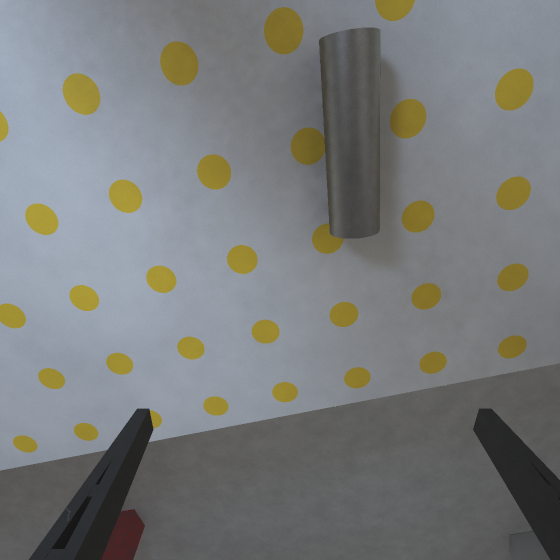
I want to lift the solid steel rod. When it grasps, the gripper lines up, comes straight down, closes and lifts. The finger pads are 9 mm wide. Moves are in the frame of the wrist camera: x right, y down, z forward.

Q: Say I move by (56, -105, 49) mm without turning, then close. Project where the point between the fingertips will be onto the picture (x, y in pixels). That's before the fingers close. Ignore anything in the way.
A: (419, 156)

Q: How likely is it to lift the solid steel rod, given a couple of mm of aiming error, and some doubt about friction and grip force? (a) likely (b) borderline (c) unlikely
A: a
